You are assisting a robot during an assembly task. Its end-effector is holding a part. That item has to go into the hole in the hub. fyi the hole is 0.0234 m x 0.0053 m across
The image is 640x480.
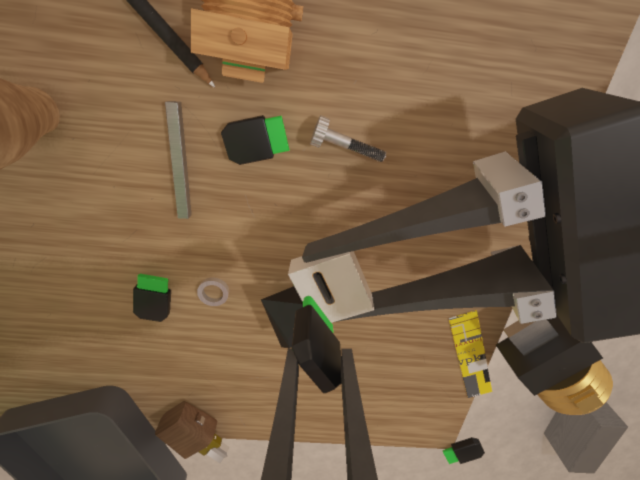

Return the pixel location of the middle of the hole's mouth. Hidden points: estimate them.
(323, 288)
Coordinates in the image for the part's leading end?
(318, 312)
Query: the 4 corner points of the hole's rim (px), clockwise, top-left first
(311, 273), (320, 270), (335, 302), (327, 305)
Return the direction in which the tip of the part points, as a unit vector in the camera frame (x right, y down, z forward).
[0.00, -0.43, 0.90]
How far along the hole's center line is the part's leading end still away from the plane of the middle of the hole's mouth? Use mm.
29.4 mm
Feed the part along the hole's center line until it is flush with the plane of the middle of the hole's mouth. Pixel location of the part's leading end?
(320, 279)
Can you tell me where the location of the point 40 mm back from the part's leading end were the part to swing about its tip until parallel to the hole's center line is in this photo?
(313, 379)
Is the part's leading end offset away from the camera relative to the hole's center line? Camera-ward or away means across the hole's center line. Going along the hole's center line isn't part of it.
No
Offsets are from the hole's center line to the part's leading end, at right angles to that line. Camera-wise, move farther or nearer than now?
Farther
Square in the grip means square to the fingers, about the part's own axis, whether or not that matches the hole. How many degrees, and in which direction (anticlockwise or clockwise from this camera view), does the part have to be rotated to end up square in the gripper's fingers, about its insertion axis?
32.0°, clockwise
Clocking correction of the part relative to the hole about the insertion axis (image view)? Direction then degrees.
CW 9.3 deg
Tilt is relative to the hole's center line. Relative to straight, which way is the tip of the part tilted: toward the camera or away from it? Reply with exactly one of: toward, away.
away
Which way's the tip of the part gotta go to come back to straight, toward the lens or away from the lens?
Toward
